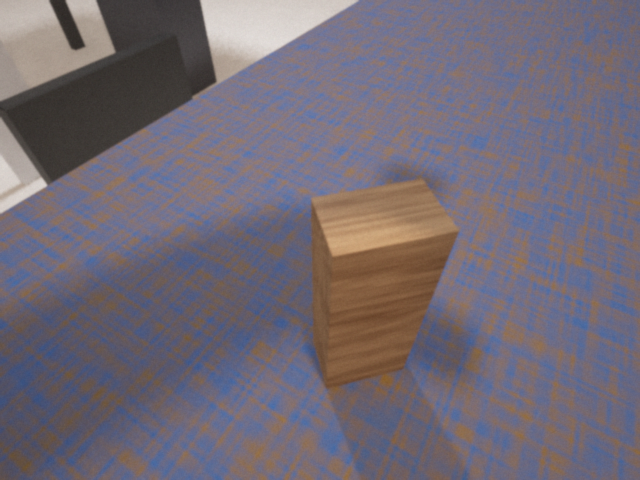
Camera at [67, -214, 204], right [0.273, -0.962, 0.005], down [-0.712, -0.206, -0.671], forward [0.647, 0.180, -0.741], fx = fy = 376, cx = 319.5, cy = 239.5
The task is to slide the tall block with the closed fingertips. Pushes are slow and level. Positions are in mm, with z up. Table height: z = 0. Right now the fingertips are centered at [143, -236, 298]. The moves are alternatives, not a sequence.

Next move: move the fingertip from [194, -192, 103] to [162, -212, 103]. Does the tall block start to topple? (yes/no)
yes

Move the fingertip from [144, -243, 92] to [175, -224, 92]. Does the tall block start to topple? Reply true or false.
true
